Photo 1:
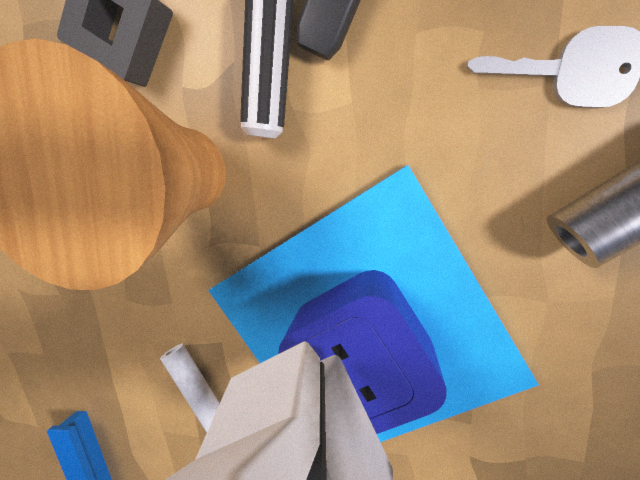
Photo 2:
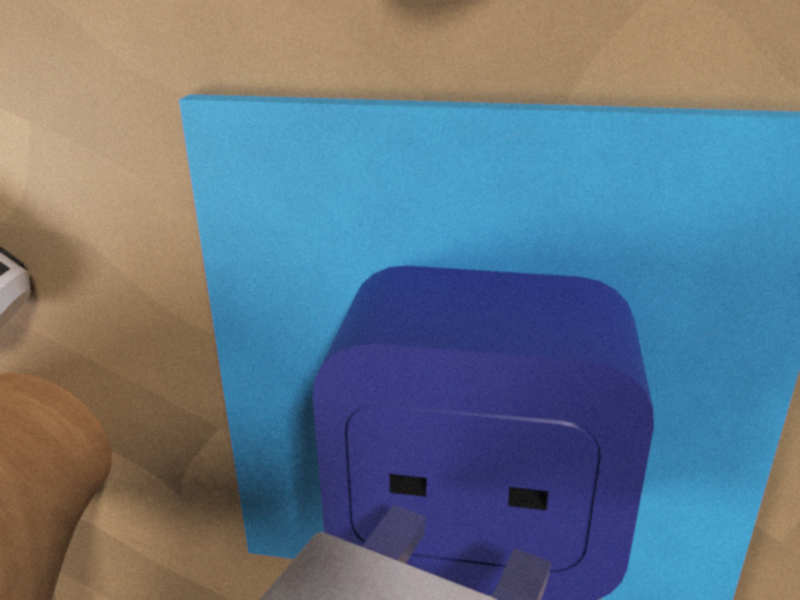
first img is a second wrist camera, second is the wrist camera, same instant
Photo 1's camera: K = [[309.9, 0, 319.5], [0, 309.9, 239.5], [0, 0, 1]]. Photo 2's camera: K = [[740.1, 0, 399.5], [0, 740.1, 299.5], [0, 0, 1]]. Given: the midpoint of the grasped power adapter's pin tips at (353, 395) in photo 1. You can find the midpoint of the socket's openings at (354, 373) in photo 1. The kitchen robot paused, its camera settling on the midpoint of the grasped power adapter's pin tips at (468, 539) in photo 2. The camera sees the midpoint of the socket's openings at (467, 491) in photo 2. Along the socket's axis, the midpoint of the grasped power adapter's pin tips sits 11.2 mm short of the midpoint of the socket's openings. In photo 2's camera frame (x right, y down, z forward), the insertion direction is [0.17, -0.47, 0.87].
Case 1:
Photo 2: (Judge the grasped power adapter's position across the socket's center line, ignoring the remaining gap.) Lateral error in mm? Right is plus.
1.3 mm
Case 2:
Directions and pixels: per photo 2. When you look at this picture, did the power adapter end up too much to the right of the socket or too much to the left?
right
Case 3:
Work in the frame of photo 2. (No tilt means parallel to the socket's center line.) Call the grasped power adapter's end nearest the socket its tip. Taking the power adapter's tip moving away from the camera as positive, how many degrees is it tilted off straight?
6°
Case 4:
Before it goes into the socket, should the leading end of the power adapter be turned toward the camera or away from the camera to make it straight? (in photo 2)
toward
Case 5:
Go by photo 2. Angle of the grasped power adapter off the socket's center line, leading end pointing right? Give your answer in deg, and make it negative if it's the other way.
+15
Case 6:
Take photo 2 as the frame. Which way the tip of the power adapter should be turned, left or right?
It should be turned to the left.
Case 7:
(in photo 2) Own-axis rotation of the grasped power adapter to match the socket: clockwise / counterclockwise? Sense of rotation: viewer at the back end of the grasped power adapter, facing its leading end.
Counterclockwise
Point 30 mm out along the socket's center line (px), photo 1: (347, 432)
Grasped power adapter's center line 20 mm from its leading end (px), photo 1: (347, 423)
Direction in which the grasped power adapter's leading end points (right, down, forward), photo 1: [0.20, 0.04, 0.98]
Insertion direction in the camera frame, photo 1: [0.18, -0.24, 0.95]
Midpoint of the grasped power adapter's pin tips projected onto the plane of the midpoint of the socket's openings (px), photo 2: (474, 493)
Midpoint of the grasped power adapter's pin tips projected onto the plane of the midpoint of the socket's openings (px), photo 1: (355, 375)
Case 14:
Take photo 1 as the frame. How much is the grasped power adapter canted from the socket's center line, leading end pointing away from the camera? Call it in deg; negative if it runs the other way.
+16
